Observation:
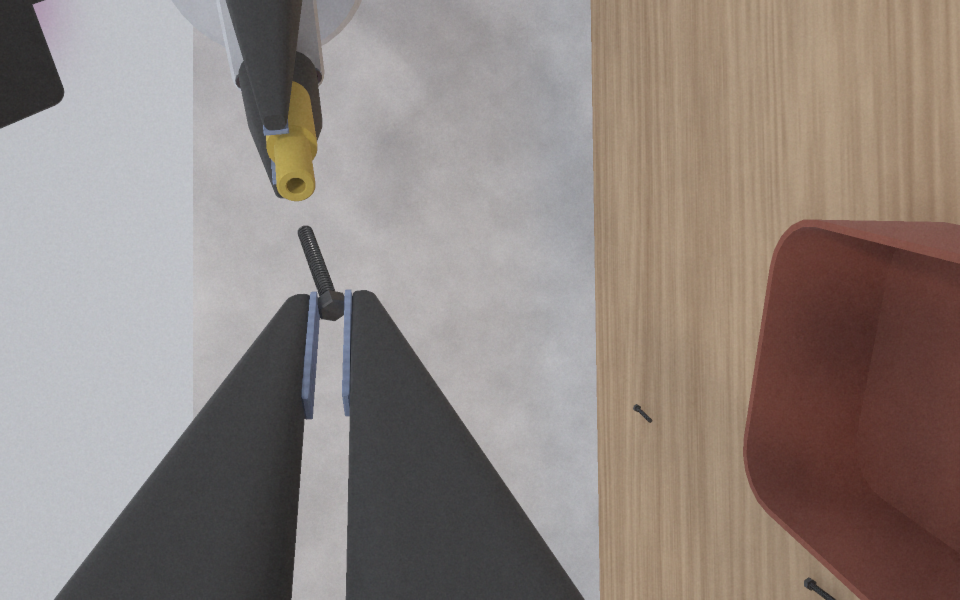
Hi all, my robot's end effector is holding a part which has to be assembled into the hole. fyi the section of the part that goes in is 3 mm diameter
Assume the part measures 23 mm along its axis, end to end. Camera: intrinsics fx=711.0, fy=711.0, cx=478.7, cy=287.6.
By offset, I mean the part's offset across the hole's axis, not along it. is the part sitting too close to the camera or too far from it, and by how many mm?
too far from the camera, 6 mm
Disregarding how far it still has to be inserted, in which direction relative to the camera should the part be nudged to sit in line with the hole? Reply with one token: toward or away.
toward
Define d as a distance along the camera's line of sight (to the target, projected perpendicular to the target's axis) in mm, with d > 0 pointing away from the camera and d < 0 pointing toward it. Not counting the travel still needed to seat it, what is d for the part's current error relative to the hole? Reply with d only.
6
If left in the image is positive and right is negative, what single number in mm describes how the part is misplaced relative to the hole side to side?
-1 mm
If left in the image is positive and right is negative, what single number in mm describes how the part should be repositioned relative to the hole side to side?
+1 mm
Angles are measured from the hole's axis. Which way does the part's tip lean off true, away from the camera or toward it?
Toward
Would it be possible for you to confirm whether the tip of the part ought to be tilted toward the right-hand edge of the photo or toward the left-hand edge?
It ought to be tilted toward the right-hand edge.
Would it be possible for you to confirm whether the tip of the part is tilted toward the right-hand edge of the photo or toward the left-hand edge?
It is tilted toward the left-hand edge.
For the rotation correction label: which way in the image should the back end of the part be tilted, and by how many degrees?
Left, 8.2°
